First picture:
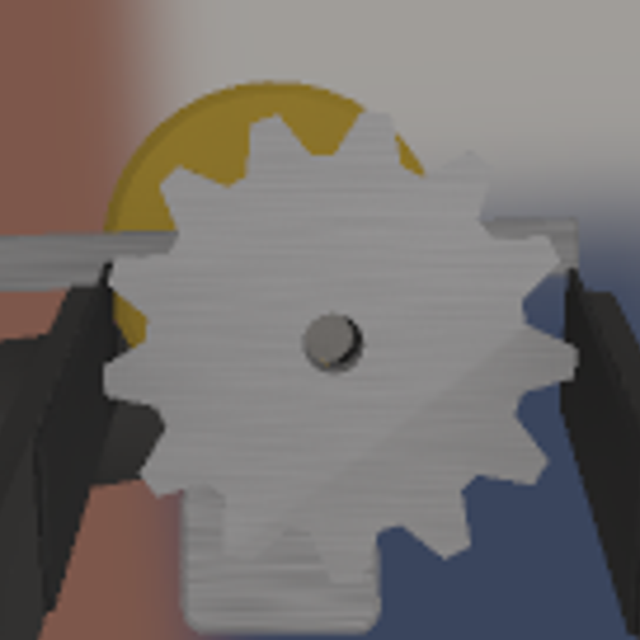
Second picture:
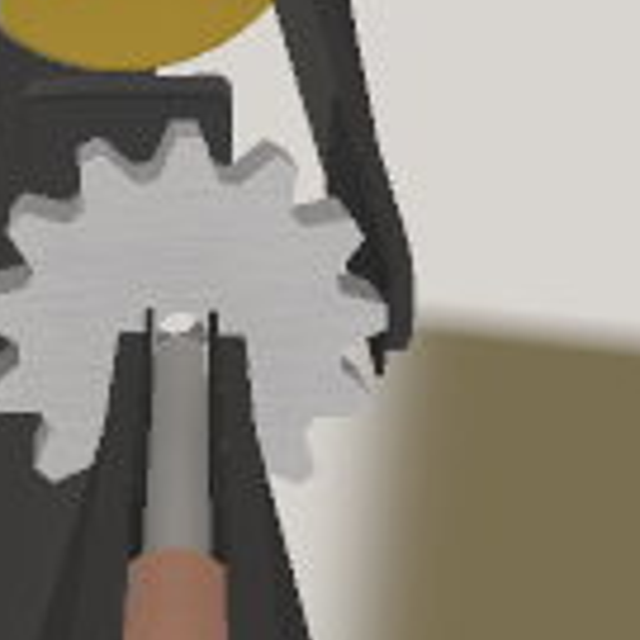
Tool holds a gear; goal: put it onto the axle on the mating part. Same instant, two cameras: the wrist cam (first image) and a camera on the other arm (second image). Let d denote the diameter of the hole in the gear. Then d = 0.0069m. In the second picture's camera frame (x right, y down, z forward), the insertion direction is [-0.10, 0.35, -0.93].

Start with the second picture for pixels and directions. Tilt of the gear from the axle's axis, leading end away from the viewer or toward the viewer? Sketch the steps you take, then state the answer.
Leading end at (181, 337)
10 mm back along its center line: (175, 312)
If it were straight, that would be at (182, 307)
The difference has a component of 4.6 px away from the viewer
At about 6.61 px/mm, that's 4.6 / 6.61 = 0.7 mm
Its tail end leans asin(0.7 / 10) = 4° that way, so its leading end points toward the viewer
So: Toward

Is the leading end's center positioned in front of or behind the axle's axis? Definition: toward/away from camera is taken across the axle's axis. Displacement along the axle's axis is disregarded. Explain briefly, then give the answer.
Leading end at (181, 337), axle at (180, 359)
Gap along the axis ≈ 9.9 mm
Pushed straight on, it lands at (181, 369)
Its miss has a component of 9.7 px away from the viewer
Scale that way ≈ 7.2 px/mm
Offset = 9.7 / 7.2 = 1.3 mm
So: Behind

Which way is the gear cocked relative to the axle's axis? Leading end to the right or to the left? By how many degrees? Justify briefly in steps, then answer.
Leading end at (181, 337)
10 mm back along its center line: (175, 312)
If it were straight, that would be at (182, 307)
The difference has a component of 6.5 px to the left
At about 7.21 px/mm, that's 6.5 / 7.21 = 0.9 mm
Its tail end leans asin(0.9 / 10) = 5° that way, so its leading end points to the right
So: 5° right
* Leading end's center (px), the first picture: (333, 336)
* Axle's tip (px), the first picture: (326, 336)
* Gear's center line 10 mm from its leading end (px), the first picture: (333, 343)
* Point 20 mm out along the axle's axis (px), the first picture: (341, 361)
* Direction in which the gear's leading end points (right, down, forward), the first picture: [0.12, 0.04, 0.99]
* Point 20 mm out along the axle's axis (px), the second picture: (182, 298)
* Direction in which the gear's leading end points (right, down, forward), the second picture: [-0.01, 0.28, -0.96]
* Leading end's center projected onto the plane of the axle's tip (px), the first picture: (326, 325)
